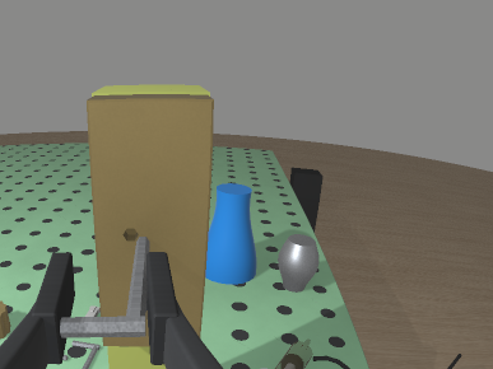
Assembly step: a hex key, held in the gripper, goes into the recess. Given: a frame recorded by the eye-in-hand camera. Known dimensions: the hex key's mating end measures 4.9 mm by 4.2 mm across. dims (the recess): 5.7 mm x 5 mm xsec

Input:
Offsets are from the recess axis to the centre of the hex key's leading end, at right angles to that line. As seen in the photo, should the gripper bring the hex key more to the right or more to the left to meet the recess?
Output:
It should bring it more to the left.

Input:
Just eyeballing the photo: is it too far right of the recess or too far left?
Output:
It's too far right.

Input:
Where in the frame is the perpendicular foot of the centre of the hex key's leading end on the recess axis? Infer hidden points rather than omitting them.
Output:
(130, 235)

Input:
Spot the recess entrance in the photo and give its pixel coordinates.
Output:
(130, 234)

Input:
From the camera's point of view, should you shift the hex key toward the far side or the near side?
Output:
The near side

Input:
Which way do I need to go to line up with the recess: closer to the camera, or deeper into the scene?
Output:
Closer to the camera.

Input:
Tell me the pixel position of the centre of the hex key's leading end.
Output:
(143, 241)

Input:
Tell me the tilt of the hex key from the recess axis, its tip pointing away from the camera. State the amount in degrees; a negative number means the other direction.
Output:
+6

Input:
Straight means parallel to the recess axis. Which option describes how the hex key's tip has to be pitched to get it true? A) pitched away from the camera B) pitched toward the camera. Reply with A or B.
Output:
B

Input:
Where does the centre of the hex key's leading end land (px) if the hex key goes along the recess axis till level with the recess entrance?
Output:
(143, 241)

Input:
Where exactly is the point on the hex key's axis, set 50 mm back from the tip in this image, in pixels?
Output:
(136, 308)

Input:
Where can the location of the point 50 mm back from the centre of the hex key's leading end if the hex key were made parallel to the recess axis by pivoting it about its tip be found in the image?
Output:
(135, 324)

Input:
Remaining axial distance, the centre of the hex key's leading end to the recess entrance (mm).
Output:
0.3 mm
